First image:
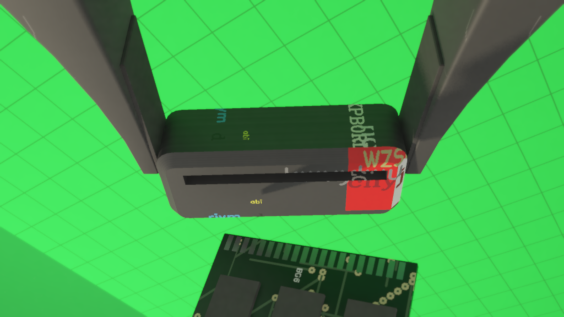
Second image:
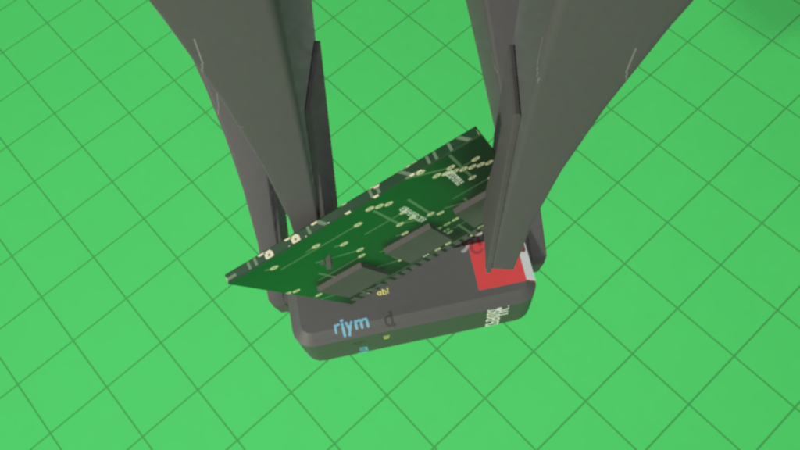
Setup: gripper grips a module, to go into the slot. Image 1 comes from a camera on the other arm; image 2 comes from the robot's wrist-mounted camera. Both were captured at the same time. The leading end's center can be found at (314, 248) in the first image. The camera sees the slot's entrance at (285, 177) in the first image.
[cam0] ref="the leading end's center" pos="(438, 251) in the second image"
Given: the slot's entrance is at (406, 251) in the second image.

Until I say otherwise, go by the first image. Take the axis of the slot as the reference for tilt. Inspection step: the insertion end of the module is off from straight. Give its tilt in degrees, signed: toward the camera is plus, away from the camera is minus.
10°

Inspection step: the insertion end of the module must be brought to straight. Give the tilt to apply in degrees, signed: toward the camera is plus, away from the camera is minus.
-10°

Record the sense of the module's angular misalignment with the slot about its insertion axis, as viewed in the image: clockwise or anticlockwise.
anticlockwise

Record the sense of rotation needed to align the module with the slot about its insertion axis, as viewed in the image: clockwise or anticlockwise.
clockwise

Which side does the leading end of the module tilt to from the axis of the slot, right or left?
Right

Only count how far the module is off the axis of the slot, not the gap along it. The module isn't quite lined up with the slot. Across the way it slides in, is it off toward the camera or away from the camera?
away

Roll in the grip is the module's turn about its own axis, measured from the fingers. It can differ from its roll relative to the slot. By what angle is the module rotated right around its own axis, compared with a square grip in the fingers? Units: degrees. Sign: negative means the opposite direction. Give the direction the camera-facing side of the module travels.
-28
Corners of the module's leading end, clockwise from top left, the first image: (225, 232), (416, 262), (417, 265), (228, 235)
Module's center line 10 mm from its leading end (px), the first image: (301, 292)
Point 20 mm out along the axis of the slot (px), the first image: (284, 256)
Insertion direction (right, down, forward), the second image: [0.06, 0.39, 0.92]
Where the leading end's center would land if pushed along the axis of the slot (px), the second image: (439, 273)
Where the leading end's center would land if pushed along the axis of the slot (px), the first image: (312, 196)

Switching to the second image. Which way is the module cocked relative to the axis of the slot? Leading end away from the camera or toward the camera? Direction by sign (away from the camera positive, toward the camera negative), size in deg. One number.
+12

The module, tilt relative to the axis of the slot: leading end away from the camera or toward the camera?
Away

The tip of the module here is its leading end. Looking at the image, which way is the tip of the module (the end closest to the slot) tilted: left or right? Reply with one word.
right

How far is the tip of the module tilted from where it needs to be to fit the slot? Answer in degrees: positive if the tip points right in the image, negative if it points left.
+16°
